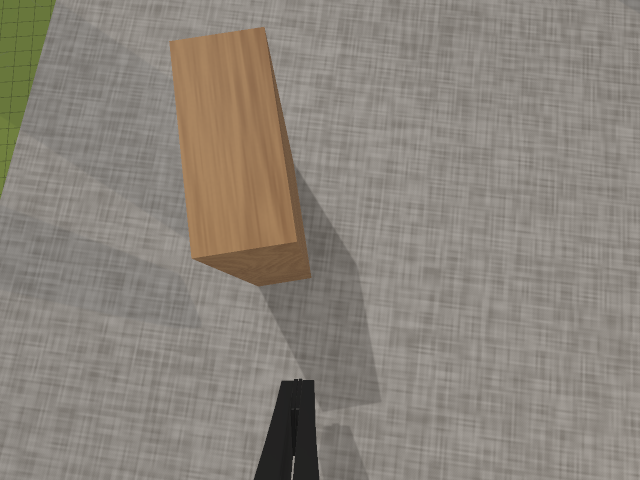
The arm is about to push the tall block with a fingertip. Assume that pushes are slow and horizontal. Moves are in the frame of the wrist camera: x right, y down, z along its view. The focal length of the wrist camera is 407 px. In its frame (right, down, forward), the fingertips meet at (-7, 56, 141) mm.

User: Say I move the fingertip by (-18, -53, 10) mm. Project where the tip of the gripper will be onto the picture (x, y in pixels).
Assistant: (252, 246)

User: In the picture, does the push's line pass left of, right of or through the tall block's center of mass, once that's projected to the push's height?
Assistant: Left of it

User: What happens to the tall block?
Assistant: It slides, and turns clockwise by about 10° (seen from above).

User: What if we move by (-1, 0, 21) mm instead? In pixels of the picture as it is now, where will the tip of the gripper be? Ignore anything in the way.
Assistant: (299, 379)

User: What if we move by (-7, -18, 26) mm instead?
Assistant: (284, 332)
